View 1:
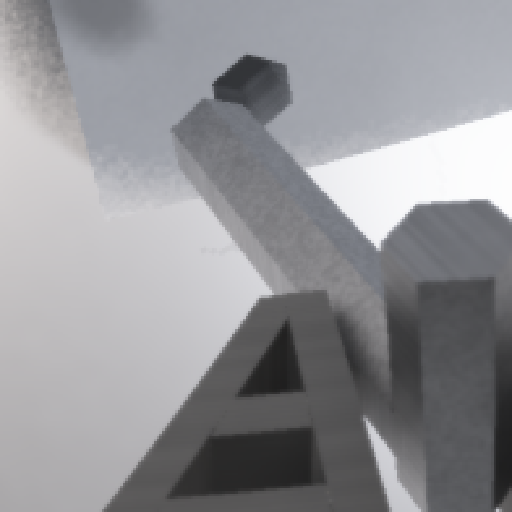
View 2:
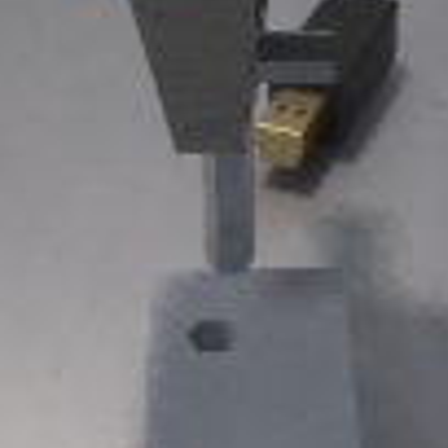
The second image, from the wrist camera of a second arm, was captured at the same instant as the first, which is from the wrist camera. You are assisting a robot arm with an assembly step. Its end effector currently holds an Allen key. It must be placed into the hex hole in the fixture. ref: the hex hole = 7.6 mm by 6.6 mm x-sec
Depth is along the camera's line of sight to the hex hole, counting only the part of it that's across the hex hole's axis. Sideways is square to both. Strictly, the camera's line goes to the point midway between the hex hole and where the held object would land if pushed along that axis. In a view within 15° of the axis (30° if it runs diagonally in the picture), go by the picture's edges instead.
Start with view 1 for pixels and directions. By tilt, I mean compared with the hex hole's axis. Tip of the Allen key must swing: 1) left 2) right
2
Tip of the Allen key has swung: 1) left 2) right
1
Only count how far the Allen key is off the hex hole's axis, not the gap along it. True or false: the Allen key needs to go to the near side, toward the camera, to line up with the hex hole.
False
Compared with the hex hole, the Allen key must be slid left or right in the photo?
Right
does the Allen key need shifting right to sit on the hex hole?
yes
